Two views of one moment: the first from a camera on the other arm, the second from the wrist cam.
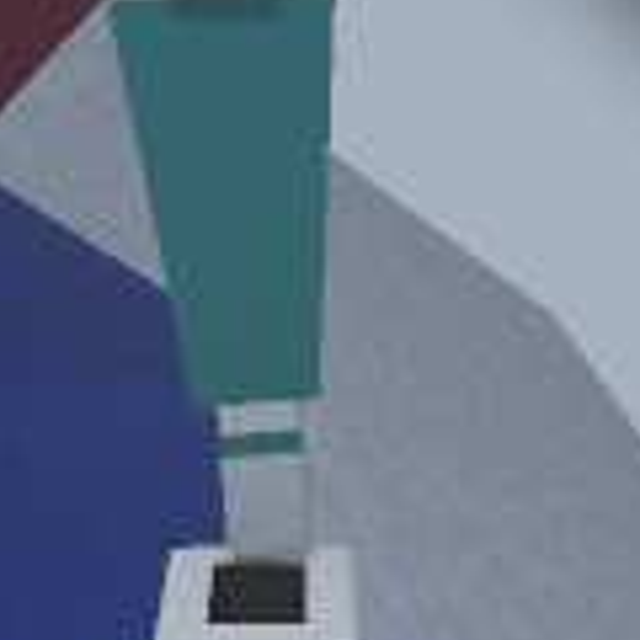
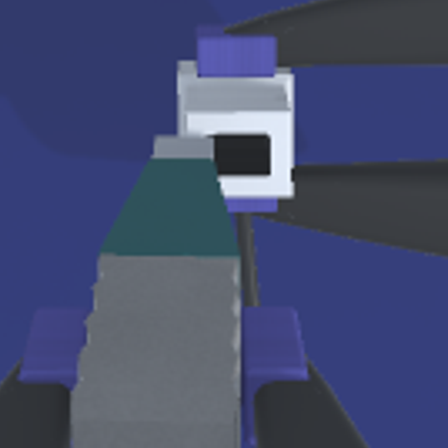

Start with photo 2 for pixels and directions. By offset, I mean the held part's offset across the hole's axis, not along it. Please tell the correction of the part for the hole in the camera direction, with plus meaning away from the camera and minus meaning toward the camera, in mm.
+0.9 mm
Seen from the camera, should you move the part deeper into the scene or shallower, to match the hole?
Deeper
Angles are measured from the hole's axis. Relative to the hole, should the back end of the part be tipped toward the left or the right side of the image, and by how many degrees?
Toward the right side, 1.9 degrees
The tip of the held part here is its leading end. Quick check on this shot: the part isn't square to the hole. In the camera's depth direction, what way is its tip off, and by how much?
Toward the camera, 4.2°
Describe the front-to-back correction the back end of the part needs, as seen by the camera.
Leaning toward the camera
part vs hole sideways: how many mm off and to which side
9.7 mm, left
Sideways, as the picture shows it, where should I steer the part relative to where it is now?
Further right
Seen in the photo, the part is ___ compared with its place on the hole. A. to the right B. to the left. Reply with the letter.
B
